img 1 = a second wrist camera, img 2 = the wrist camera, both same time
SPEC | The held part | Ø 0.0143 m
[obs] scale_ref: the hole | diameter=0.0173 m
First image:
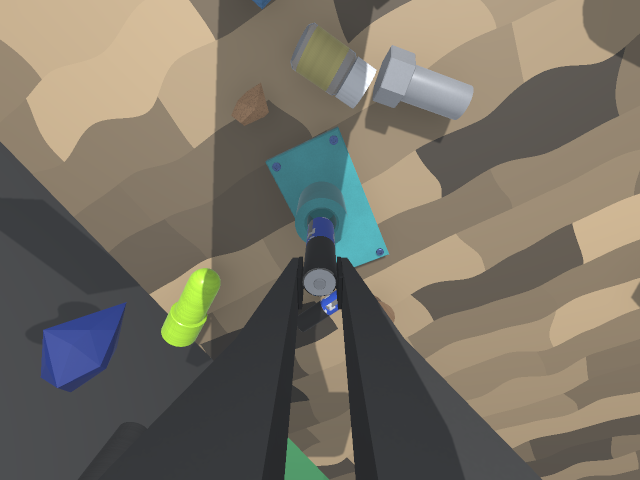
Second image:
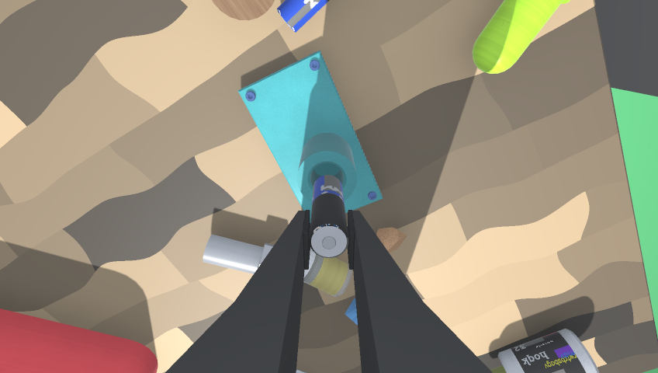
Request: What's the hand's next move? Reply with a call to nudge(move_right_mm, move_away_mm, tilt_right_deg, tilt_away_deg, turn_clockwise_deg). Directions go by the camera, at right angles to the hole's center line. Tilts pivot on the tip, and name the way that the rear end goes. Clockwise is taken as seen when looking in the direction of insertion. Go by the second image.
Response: nudge(-0.4, -0.9, 0, 2, 0)
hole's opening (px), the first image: (321, 223)
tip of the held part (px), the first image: (320, 228)
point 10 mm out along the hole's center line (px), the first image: (321, 230)
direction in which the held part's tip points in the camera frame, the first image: [0.01, -0.47, 0.88]
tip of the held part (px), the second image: (327, 188)
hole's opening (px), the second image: (327, 179)
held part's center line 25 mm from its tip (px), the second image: (328, 210)
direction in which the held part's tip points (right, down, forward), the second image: [-0.01, -0.39, 0.92]
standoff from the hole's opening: 9 mm
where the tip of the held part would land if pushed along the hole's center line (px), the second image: (327, 181)
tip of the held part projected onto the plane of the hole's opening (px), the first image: (320, 222)
